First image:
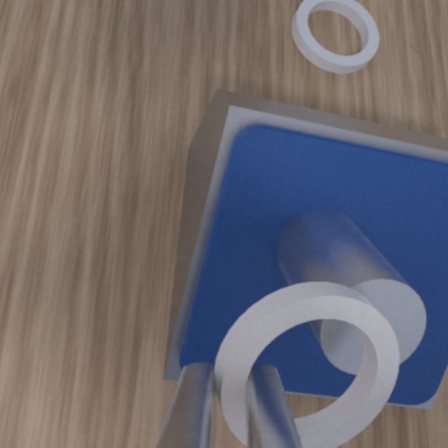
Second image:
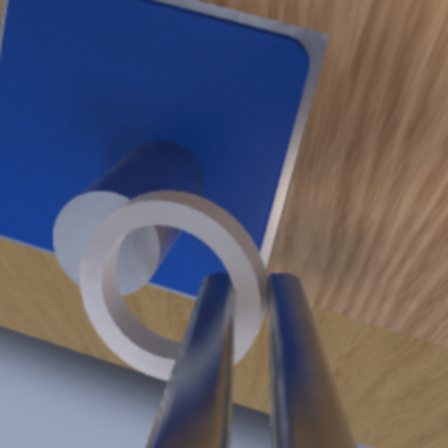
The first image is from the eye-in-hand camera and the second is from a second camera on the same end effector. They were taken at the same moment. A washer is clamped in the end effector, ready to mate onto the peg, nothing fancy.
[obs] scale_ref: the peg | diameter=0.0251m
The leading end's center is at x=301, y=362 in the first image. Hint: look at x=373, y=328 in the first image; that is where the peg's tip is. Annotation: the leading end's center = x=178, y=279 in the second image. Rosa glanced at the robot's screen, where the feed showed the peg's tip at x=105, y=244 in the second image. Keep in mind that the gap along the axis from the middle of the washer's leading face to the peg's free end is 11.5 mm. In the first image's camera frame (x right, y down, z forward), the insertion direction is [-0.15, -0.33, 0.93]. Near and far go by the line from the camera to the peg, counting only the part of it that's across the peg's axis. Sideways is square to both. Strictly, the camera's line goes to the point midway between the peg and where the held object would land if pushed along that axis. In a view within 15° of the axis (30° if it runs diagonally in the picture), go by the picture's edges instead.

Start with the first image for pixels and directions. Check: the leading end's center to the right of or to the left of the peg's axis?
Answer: left

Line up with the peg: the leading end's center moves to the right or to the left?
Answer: right

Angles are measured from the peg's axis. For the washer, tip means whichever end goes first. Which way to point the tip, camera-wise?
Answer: Away from the camera.

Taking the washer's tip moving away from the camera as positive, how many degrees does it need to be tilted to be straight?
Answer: 3°

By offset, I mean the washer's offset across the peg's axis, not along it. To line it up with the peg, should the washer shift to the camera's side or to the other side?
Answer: the other side

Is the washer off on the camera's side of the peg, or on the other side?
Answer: the camera's side

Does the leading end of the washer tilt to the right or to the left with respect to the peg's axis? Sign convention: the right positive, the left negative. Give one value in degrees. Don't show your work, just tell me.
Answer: -5

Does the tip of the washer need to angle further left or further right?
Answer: Further right
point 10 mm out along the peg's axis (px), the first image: x=391, y=353
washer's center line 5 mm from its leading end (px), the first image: x=311, y=377
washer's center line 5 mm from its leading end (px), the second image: x=168, y=290
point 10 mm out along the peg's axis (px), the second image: x=87, y=264
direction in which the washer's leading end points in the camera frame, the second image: [0.28, -0.18, 0.94]
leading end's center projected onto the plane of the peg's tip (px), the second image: x=192, y=254
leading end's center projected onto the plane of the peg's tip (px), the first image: x=288, y=332

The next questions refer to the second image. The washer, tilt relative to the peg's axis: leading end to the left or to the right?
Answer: right
